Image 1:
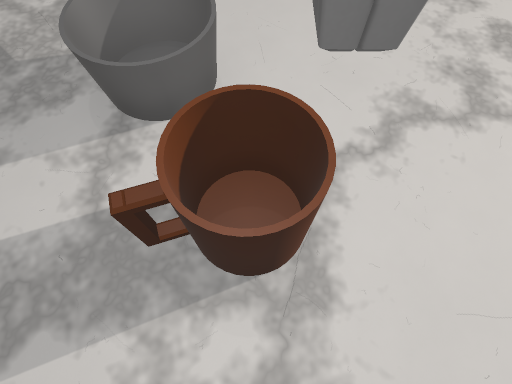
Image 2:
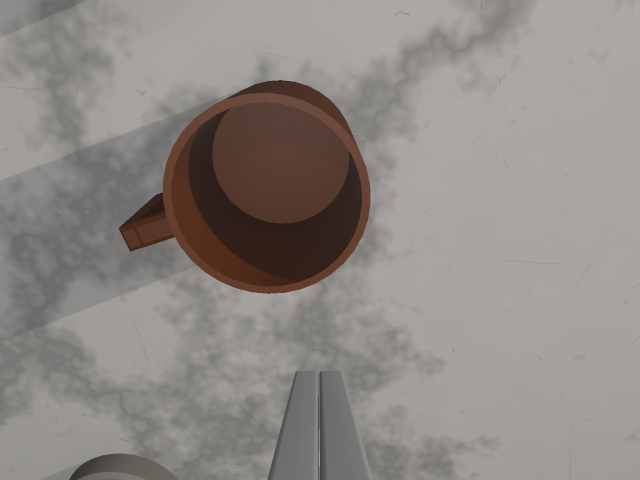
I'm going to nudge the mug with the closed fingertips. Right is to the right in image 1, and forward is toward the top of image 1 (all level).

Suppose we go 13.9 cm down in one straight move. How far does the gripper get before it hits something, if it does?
About 8.5 cm
